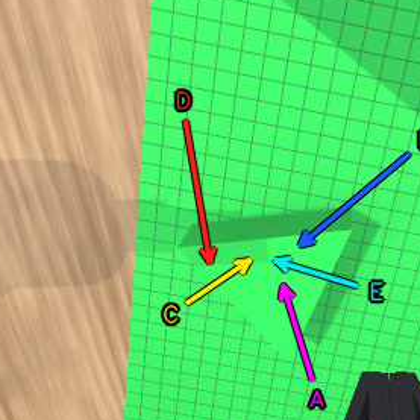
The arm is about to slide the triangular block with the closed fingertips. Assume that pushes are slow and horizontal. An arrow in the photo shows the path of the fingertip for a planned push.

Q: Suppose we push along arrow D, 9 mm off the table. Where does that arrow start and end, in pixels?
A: From [185, 121] to [209, 262]

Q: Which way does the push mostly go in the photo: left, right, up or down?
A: down

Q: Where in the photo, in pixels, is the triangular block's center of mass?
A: [276, 268]

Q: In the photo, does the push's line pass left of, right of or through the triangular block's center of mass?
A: Left of it

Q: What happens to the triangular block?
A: It slides, and turns counterclockwise by about 30° (seen from above).
